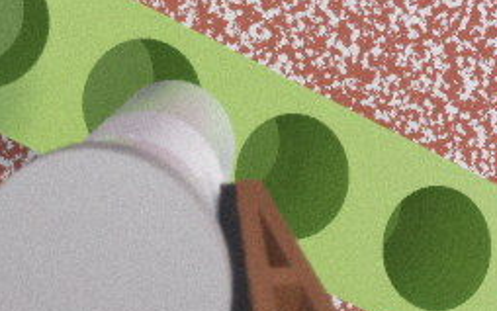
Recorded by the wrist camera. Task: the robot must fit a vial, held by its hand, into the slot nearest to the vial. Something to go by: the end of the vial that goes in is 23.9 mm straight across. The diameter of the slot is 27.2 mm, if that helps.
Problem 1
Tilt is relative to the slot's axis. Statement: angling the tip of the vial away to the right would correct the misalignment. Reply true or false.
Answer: false
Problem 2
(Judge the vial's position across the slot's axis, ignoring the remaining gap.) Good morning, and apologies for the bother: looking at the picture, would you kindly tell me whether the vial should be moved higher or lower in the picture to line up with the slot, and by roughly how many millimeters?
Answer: Higher, by 4.2 mm
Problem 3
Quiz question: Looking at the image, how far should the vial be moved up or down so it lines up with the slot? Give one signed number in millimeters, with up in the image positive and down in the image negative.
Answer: +4.2 mm
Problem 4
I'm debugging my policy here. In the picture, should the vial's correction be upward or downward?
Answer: Upward
